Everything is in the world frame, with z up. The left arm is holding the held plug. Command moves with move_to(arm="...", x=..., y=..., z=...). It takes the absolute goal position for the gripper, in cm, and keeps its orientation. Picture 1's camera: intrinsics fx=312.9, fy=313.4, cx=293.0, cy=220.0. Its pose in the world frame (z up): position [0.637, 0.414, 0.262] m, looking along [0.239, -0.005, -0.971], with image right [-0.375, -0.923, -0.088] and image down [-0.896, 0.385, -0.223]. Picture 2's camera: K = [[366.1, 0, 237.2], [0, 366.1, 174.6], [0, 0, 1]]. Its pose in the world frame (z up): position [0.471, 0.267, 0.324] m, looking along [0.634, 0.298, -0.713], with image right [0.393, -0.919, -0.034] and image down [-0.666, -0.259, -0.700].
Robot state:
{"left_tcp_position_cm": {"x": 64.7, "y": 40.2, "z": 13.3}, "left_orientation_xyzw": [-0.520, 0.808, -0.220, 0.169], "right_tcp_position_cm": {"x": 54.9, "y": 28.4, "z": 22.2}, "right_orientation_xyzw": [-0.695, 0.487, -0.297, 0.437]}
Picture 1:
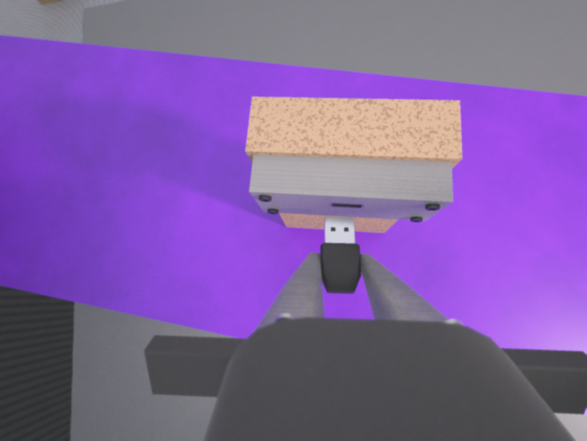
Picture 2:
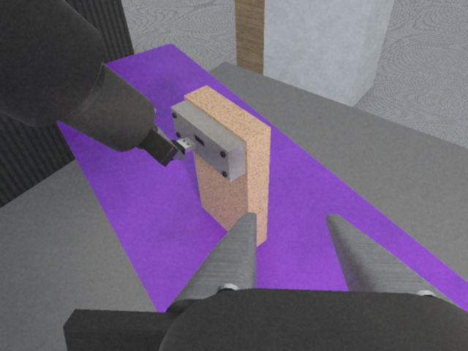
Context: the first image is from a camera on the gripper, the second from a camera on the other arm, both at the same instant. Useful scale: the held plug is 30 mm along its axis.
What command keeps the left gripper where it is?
move_to(arm="left", x=64.7, y=40.2, z=13.3)
